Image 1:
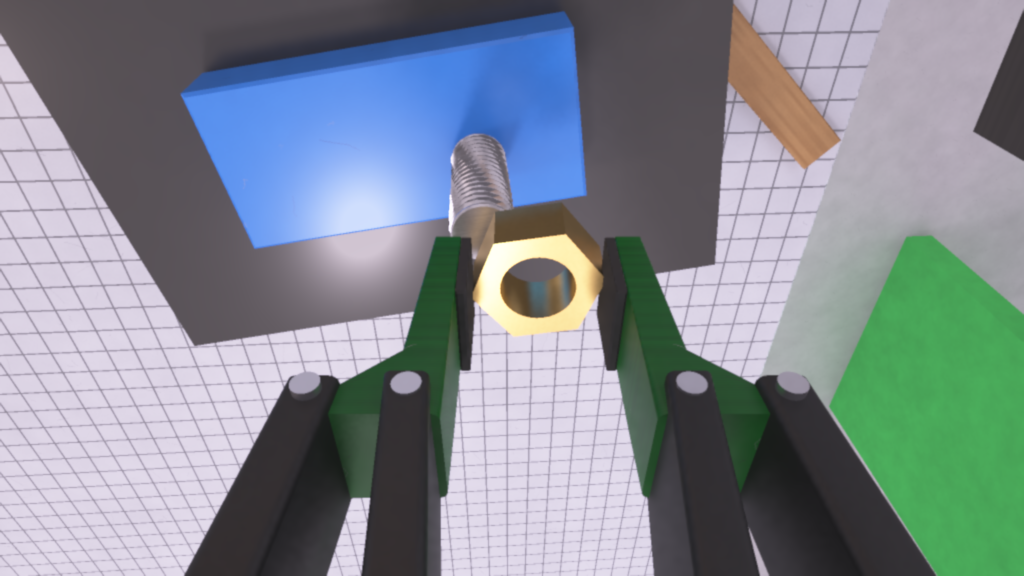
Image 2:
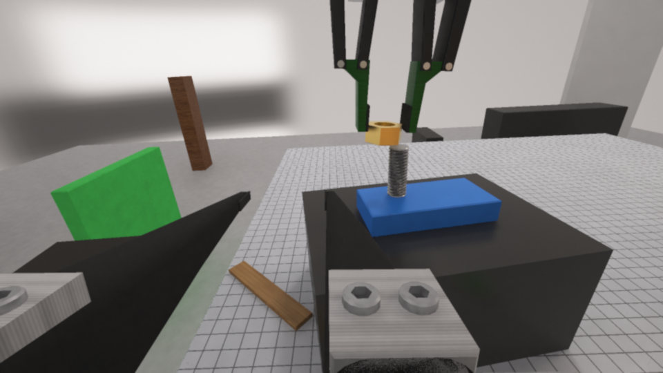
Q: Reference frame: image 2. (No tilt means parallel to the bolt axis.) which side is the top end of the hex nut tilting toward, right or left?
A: right

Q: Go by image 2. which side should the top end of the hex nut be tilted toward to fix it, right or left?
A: left

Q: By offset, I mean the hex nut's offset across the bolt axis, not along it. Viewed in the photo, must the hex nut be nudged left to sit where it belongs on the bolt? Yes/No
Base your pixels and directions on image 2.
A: No

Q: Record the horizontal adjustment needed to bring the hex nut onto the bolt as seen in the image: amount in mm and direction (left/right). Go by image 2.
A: 12.6 mm right

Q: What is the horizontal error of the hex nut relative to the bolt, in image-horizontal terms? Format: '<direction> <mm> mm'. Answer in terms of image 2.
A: left 12.6 mm

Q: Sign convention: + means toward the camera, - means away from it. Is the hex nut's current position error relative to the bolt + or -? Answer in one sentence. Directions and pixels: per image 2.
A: The error is -.
